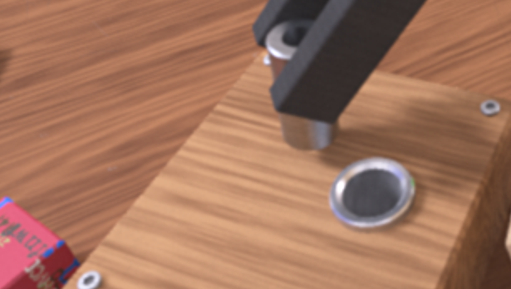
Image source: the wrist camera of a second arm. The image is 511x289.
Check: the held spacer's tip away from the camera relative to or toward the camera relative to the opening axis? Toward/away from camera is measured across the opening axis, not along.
away
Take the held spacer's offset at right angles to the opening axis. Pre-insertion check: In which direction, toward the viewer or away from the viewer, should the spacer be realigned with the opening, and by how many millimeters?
Toward the viewer, 16.8 mm
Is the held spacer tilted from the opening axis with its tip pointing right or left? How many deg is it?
left, 5°
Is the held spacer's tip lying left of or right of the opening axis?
left
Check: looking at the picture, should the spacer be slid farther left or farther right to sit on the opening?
Farther right
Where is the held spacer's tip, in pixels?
[311, 129]
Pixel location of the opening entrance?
[371, 189]
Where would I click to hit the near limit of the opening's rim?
[377, 213]
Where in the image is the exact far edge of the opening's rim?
[365, 166]
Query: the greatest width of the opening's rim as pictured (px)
63 px
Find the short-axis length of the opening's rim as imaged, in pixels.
48 px
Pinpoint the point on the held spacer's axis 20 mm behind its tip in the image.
[301, 56]
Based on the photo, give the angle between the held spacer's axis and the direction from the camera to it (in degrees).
45°
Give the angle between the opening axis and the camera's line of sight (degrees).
40°
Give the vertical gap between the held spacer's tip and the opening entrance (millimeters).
3.4 mm
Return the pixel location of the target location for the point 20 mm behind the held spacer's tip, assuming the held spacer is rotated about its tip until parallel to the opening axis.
[292, 57]
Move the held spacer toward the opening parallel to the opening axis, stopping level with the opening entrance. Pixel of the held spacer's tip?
[313, 140]
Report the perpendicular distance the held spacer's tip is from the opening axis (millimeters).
19.1 mm
